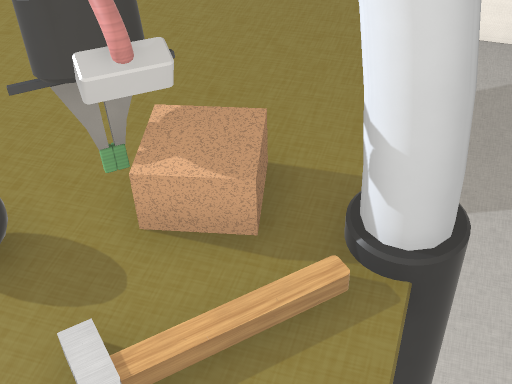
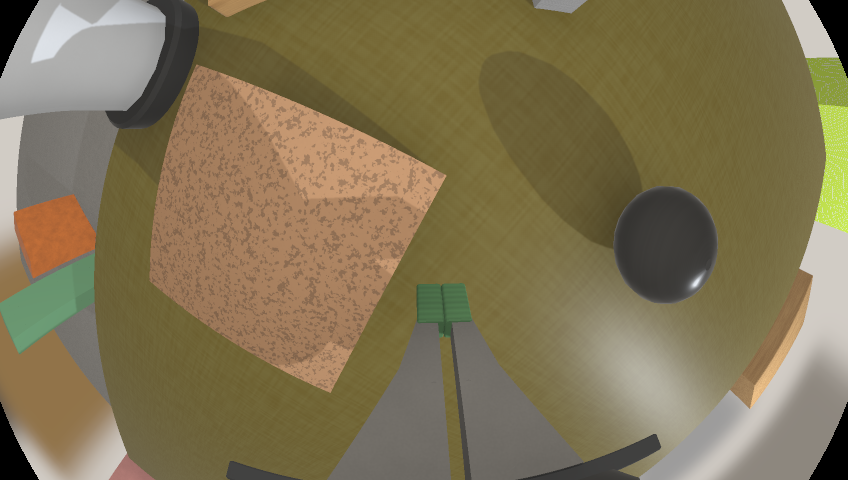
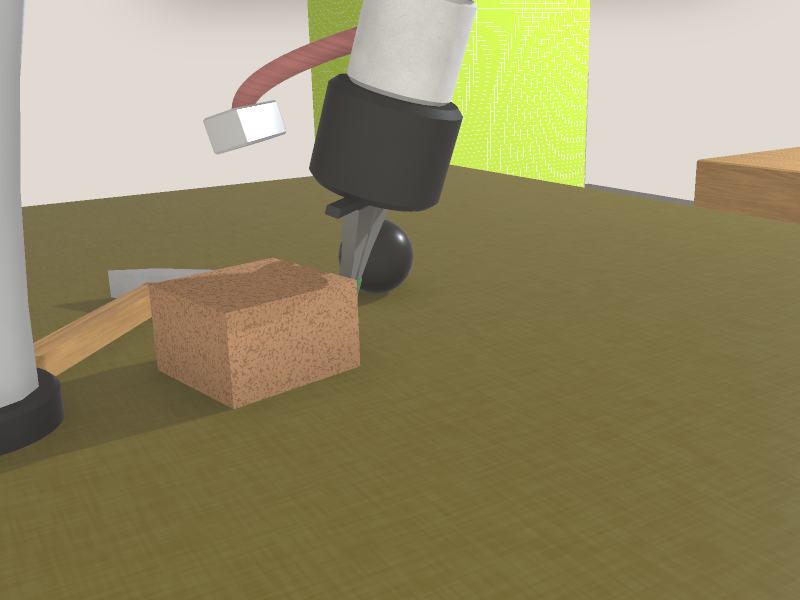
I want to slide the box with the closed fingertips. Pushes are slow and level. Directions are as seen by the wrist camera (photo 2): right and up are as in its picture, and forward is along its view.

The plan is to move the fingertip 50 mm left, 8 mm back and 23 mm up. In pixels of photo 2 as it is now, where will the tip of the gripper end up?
(316, 235)

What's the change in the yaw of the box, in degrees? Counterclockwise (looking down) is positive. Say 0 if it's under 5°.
0
